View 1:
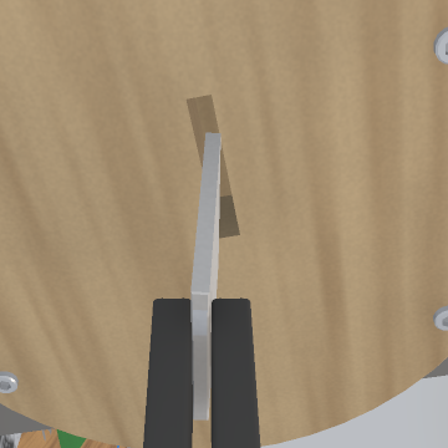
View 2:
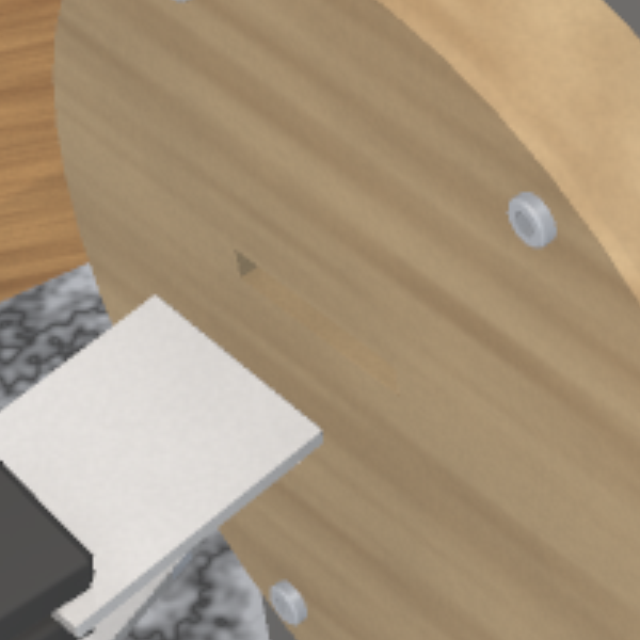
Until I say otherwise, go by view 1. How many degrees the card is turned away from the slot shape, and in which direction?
11° clockwise

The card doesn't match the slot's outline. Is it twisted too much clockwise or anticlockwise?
clockwise

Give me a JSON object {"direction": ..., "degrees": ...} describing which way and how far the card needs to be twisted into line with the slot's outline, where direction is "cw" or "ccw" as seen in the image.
{"direction": "ccw", "degrees": 11}

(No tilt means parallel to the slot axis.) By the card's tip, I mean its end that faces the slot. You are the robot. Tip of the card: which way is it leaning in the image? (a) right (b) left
a

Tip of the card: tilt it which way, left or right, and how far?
3° to the left

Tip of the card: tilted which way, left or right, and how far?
3° to the right

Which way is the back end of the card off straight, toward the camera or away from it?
Away from the camera, by 5°.

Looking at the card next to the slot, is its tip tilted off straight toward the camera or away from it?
Its tip is tilted off toward the camera.

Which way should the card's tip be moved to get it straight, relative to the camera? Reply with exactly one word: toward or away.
away
